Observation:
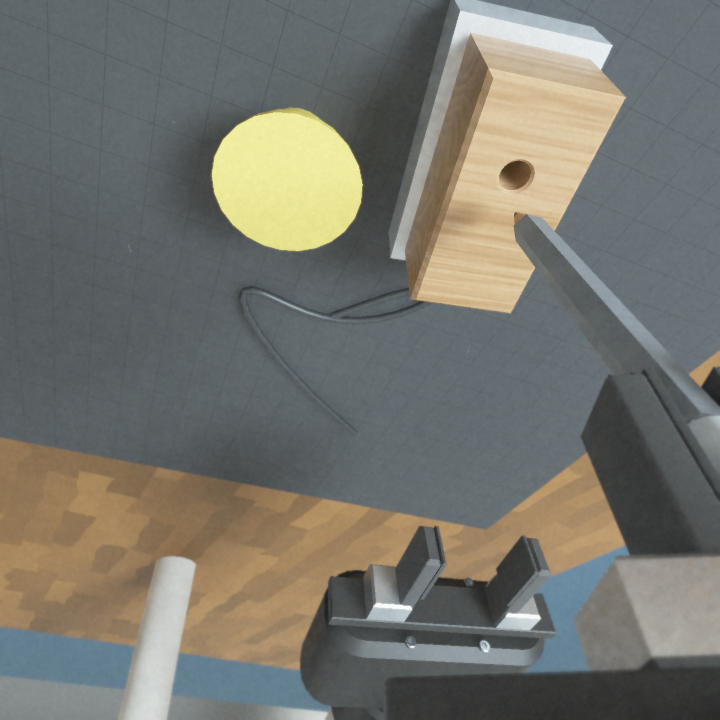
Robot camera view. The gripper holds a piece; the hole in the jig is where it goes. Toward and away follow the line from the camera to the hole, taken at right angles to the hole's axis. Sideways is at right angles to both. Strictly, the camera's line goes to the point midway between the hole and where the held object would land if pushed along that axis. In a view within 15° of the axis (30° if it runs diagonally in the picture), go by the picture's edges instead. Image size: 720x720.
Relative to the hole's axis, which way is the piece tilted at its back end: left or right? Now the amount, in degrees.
right, 7°
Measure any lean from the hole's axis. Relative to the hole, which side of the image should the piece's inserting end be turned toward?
Right
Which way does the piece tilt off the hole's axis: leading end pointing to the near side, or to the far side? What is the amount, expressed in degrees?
far side, 11°
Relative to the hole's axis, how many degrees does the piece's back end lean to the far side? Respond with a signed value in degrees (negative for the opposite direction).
-11
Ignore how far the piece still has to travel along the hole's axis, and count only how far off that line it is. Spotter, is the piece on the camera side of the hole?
No
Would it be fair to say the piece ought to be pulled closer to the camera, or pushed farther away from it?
pulled
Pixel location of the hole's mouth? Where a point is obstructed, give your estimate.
(515, 177)
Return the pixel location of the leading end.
(515, 213)
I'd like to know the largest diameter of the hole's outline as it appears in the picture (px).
34 px
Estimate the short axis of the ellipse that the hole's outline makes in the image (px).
27 px
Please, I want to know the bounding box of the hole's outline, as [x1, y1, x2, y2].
[499, 162, 531, 191]
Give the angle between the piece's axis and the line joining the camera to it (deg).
25°
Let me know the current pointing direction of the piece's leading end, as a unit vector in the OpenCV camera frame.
[-0.02, -0.56, 0.83]
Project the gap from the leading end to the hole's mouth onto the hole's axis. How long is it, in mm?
9 mm
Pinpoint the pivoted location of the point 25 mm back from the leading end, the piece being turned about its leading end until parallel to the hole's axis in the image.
(533, 258)
